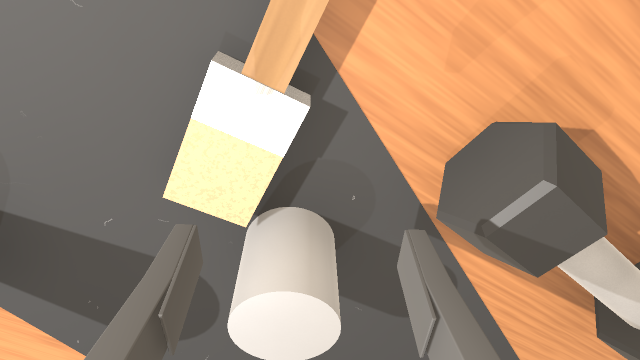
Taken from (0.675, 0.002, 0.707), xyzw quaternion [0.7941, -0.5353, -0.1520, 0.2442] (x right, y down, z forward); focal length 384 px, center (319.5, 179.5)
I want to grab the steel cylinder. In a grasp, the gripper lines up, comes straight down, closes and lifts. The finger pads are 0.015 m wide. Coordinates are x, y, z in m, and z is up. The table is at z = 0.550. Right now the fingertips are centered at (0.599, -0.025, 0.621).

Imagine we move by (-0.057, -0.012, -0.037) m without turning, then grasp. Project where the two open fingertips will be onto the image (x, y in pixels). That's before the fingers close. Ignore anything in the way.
(218, 280) and (348, 282)

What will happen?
It's held firmly, and lifts cleanly.
